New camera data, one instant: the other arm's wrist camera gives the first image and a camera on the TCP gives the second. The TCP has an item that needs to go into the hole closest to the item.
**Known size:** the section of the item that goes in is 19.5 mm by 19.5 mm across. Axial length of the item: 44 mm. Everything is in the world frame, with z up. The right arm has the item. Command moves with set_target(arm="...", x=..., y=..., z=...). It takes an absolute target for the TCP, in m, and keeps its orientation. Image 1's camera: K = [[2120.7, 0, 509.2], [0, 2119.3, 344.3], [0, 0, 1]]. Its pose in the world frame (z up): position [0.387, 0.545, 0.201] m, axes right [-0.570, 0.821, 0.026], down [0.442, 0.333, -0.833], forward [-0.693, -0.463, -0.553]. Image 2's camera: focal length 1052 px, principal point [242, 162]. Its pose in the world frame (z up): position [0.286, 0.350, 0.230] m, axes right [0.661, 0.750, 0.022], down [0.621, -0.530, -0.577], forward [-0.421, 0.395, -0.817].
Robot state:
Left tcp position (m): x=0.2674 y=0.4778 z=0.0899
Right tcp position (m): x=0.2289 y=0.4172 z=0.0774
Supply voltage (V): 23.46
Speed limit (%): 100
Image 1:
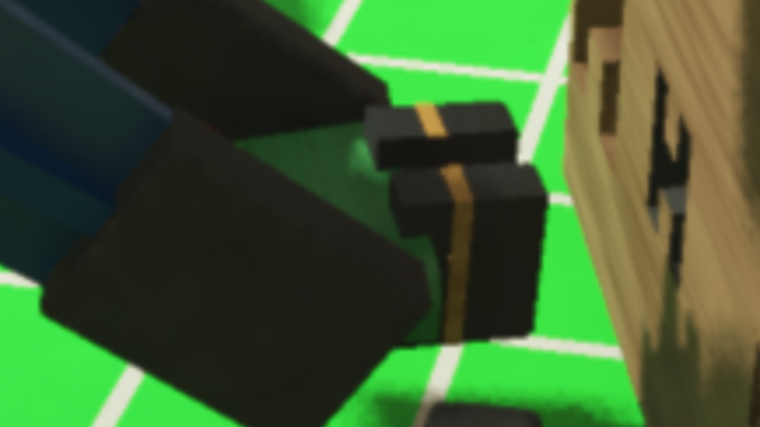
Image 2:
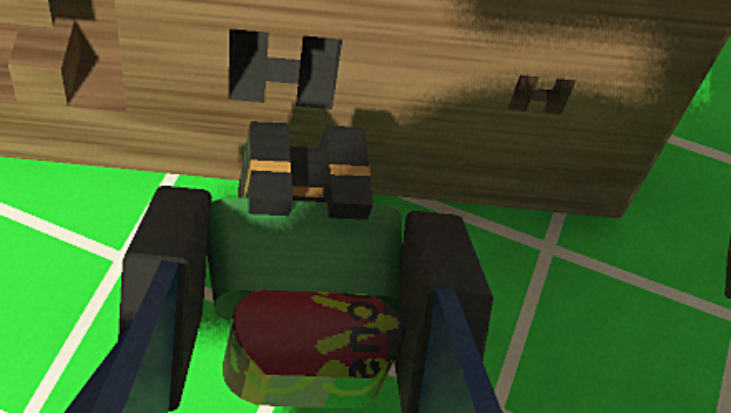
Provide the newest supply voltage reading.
23.46 V

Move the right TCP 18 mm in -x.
set_target(arm="right", x=0.2109, y=0.4172, z=0.0774)
